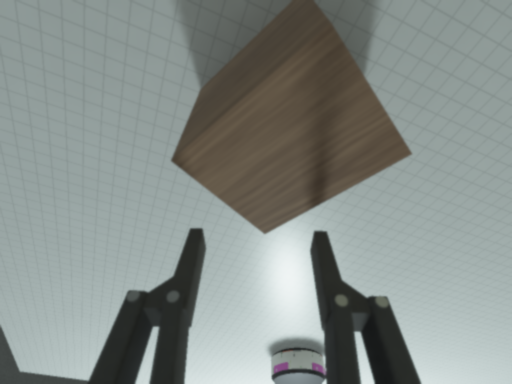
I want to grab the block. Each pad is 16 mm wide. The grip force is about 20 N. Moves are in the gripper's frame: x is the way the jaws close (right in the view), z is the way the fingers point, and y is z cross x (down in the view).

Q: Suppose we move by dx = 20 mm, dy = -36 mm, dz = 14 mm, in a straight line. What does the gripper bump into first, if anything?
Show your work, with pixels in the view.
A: Path of the gripper's tip: (258, 240) to (303, 164)
Height above the table: 87 mm to 73 mm
After 28 mm, a finger hits the block at (359, 182).
Answer: The block

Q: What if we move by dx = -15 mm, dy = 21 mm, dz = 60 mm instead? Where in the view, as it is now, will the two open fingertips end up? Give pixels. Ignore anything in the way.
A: (199, 190) and (274, 191)

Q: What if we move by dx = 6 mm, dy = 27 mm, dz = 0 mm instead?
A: (220, 270) and (315, 272)

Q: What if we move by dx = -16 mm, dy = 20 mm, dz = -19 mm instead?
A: (171, 295) and (278, 298)

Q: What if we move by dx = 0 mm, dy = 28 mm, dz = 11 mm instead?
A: (212, 254) and (302, 256)
